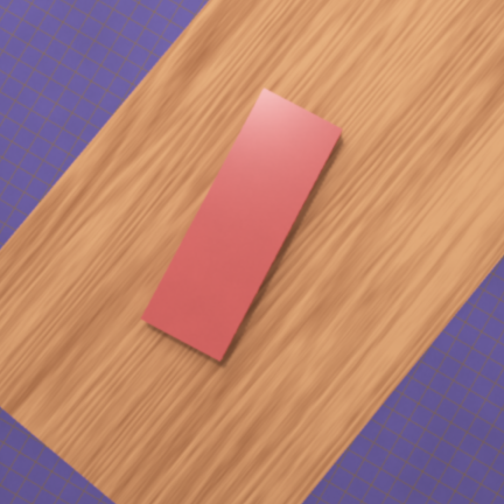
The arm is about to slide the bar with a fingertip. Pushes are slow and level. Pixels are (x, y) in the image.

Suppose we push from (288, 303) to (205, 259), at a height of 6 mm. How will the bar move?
It slides, and turns clockwise by about 30° (seen from above).
